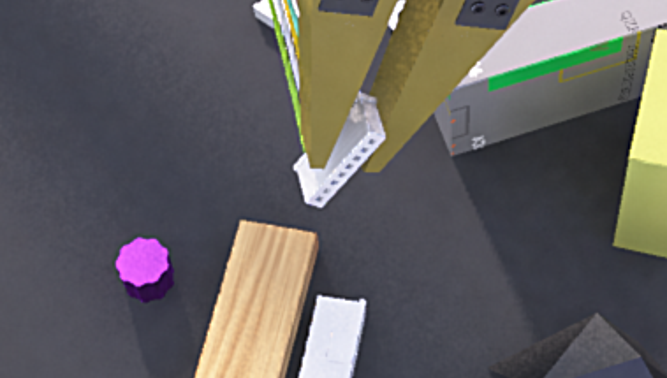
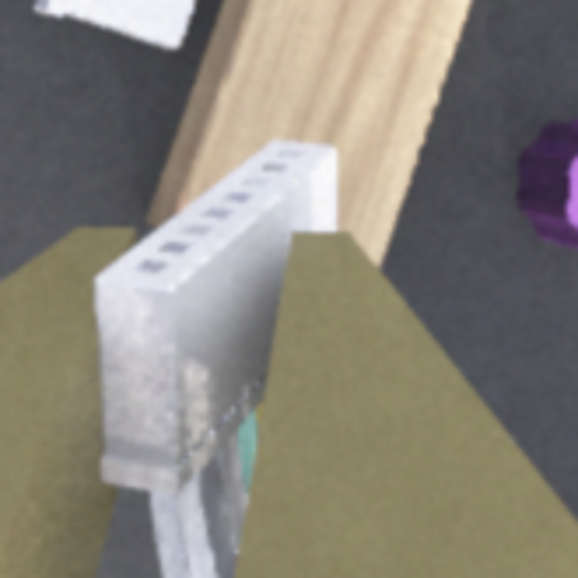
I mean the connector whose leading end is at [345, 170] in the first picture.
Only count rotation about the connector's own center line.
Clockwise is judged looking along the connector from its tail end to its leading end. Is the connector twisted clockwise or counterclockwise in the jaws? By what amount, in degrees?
counterclockwise, 19°
